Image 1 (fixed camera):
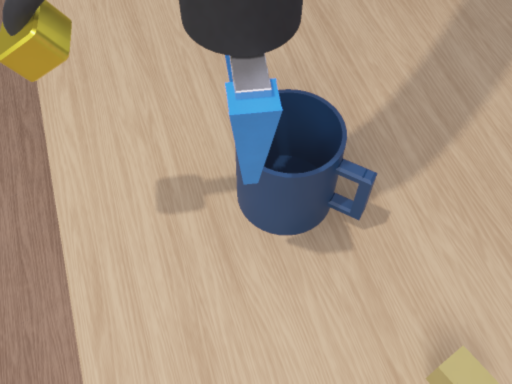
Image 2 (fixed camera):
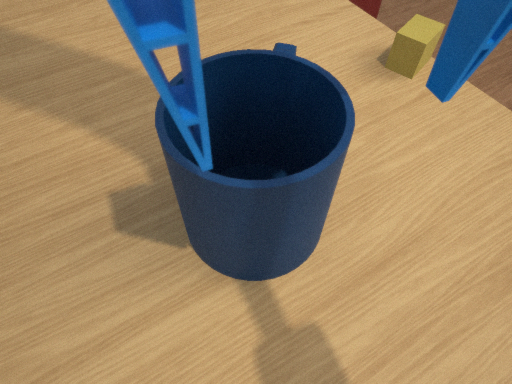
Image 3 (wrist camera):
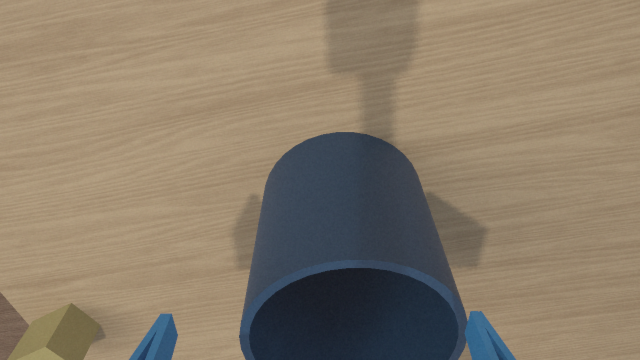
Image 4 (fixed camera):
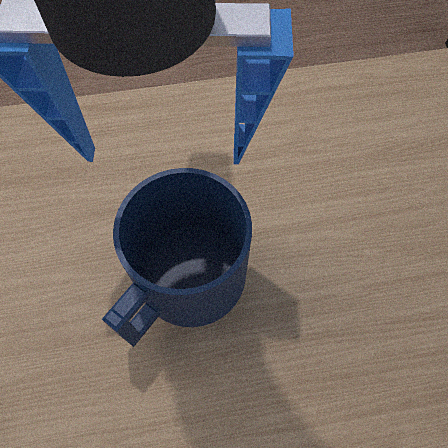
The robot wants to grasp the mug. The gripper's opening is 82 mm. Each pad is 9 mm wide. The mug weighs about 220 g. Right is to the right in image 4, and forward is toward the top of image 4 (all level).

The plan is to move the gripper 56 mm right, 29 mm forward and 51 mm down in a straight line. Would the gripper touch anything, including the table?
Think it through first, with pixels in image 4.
Path of the gripper's tip: (163, 156) to (253, 161)
Height above the table: 107 mm to 55 mm
Nothing is in the way.
Answer: No.
